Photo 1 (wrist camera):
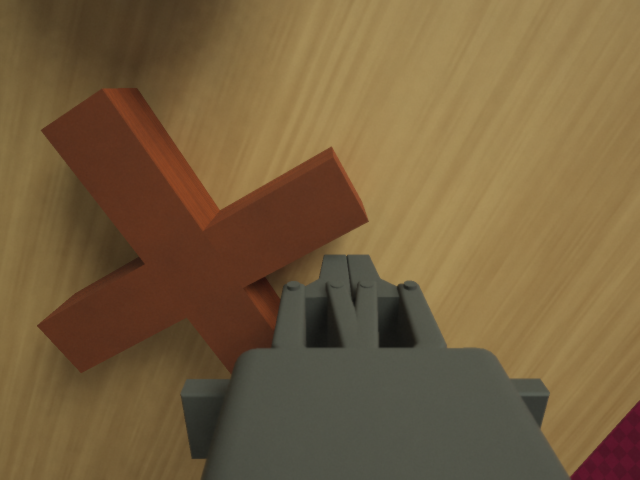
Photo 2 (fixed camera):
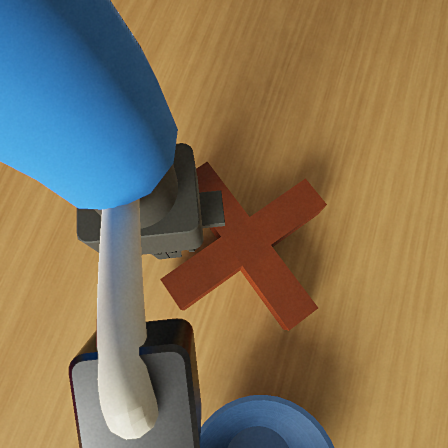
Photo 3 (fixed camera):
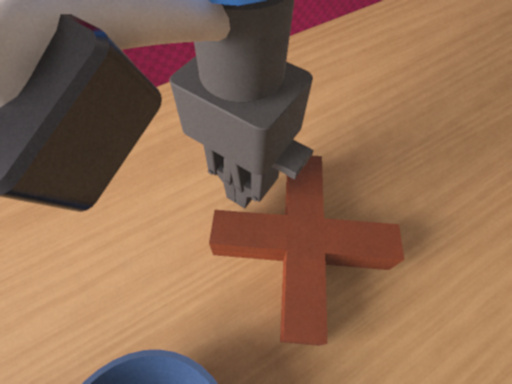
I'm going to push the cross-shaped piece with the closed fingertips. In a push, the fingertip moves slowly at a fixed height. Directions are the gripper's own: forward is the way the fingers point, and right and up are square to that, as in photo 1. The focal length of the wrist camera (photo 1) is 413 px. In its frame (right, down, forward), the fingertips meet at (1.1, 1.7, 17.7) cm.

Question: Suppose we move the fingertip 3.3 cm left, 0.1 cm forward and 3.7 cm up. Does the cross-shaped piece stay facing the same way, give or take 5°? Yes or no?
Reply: No

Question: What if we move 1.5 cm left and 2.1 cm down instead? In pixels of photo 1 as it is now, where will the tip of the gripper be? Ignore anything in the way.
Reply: (312, 320)

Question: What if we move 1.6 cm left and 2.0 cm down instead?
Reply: (308, 318)

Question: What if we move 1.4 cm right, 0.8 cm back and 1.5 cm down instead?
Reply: (378, 318)
